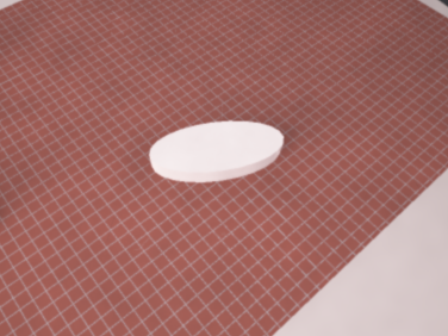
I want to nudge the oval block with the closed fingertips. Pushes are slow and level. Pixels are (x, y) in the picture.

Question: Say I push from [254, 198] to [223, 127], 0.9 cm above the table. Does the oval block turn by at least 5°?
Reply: Yes
